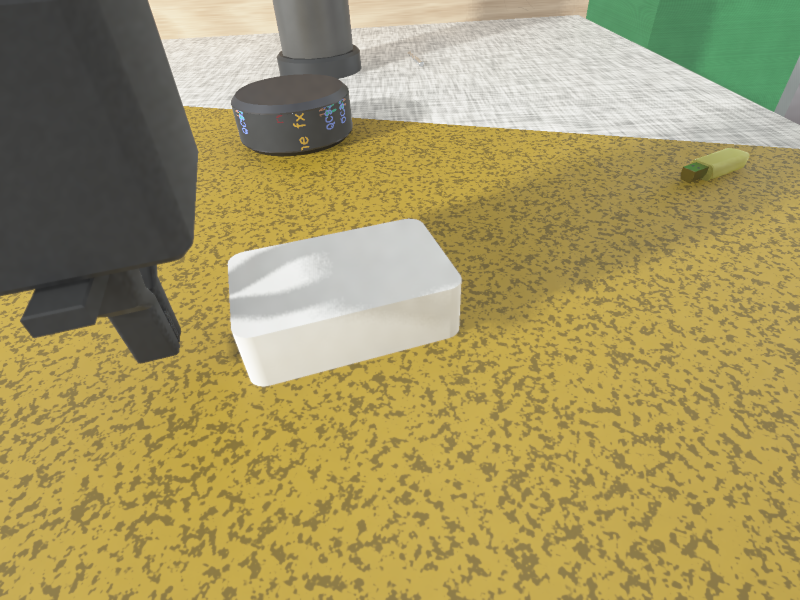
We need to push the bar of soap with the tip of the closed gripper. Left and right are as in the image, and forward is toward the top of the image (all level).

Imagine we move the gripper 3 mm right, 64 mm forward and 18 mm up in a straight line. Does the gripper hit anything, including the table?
No.
